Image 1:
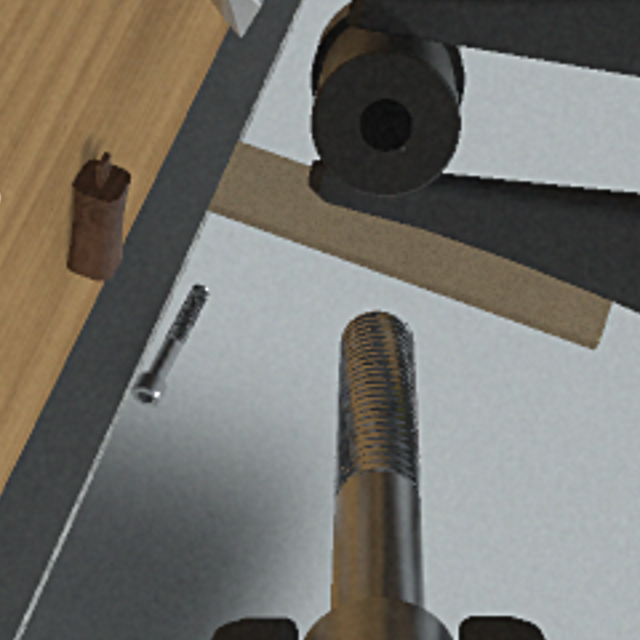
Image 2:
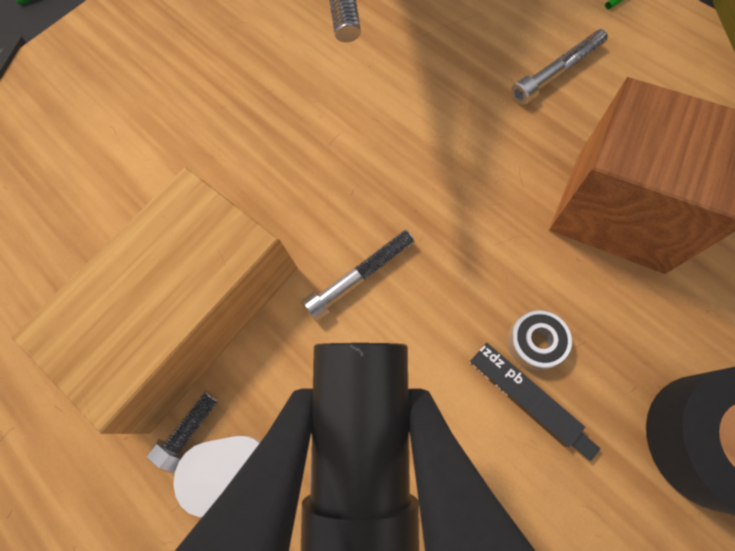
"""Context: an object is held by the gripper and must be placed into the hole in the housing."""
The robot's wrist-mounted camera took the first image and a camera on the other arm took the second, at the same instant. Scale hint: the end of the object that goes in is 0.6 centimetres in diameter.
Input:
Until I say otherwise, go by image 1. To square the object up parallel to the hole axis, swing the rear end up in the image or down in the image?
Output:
Up
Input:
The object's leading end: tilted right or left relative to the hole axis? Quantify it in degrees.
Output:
0.9 degrees left
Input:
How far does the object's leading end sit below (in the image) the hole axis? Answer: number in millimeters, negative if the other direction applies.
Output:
3
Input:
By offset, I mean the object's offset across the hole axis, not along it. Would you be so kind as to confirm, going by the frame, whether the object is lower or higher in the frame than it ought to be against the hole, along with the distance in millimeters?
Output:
Lower, 3 mm
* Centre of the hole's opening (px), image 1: (385, 125)
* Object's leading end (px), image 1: (377, 341)
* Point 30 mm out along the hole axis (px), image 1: (382, 189)
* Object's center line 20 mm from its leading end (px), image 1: (377, 483)
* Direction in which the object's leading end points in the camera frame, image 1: [-0.02, -0.43, 0.90]
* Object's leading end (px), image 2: (347, 34)
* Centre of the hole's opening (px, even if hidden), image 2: (360, 344)
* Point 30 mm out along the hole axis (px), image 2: (361, 195)
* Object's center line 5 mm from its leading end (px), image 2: (344, 13)
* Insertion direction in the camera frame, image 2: [0.00, 0.98, -0.18]
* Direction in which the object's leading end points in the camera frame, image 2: [0.14, 0.98, -0.13]
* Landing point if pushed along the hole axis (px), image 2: (345, 344)
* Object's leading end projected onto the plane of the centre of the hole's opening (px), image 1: (385, 150)
